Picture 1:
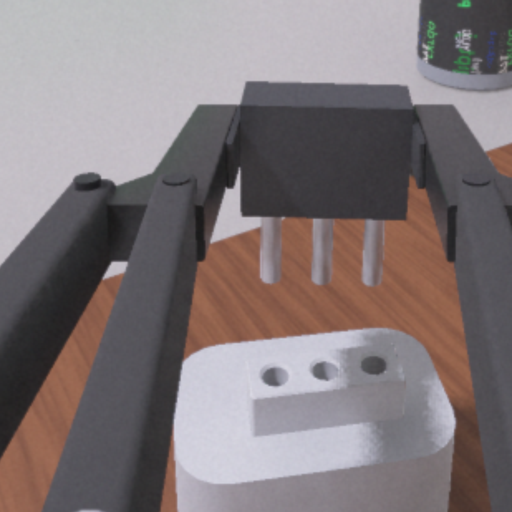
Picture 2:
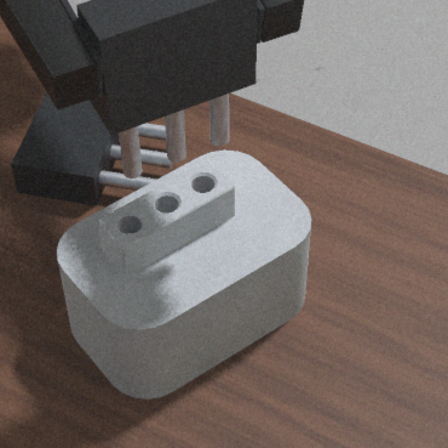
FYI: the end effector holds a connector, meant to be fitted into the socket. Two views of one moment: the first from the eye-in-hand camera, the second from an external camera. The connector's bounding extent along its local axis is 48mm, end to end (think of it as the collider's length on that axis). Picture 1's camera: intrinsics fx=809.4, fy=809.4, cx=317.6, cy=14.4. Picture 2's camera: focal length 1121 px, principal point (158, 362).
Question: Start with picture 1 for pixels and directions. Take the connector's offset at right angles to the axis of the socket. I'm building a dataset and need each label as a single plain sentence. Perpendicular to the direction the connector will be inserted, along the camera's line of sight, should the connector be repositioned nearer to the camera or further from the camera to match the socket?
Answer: It should be repositioned nearer to the camera.

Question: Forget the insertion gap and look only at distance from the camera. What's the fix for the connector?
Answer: Move it toward the camera.

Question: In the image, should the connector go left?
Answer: No

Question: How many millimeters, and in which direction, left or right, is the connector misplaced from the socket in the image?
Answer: 1.4 mm, left

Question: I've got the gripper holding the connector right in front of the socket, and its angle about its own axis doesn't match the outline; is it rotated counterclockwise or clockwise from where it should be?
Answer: It's rotated 11° clockwise from where it should be.

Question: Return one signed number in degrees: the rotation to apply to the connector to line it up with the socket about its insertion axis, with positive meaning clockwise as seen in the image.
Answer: -11
